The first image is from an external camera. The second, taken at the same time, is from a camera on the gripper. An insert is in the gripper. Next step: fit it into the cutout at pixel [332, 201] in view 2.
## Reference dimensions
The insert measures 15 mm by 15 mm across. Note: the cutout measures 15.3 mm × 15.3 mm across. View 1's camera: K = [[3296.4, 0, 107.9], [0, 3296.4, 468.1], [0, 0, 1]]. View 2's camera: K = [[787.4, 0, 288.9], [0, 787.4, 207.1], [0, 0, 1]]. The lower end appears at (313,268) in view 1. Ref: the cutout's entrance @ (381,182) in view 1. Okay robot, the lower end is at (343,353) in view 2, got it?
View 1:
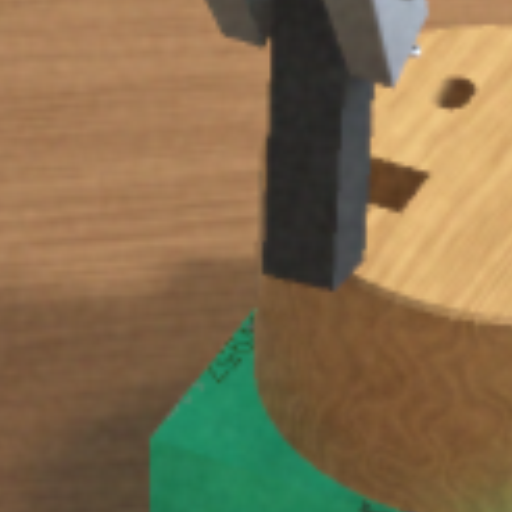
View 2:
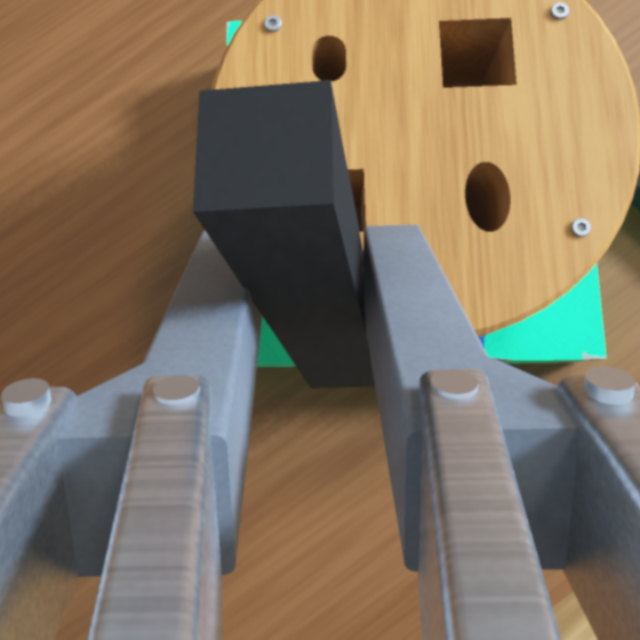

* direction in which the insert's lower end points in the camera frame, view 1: [-0.01, 0.87, 0.49]
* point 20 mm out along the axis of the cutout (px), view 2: (330,179)
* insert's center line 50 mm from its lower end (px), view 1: (324,25)

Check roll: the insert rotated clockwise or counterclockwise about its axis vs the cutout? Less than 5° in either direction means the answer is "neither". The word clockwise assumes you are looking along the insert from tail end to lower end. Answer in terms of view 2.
neither
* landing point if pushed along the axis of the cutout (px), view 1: (313,280)

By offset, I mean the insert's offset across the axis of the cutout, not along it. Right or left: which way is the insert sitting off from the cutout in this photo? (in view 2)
right

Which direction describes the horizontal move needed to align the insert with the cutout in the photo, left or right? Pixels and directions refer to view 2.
Left

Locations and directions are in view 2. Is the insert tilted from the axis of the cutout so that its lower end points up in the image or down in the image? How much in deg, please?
down, 11°

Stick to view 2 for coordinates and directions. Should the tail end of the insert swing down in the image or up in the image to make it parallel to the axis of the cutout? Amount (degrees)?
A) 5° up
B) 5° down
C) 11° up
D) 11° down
D
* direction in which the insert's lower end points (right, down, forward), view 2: [0.15, 0.40, 0.91]
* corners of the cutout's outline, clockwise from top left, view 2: (299,170), (364,168), (366,232), (300,233)
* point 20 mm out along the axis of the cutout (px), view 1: (386,100)

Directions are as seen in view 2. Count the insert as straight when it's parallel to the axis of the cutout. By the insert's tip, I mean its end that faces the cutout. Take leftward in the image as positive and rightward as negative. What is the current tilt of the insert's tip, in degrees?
-5°

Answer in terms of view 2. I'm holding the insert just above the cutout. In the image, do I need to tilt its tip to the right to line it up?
No
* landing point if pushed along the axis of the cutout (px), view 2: (343,354)

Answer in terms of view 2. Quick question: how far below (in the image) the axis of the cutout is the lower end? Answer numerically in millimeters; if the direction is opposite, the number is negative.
35.6

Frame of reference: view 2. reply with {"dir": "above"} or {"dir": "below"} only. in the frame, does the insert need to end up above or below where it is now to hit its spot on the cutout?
{"dir": "above"}
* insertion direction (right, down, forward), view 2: [0.07, 0.22, 0.97]
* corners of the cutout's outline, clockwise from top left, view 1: (362,153), (431,173), (400,213), (330,192)
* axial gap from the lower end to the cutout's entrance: 3.0 mm
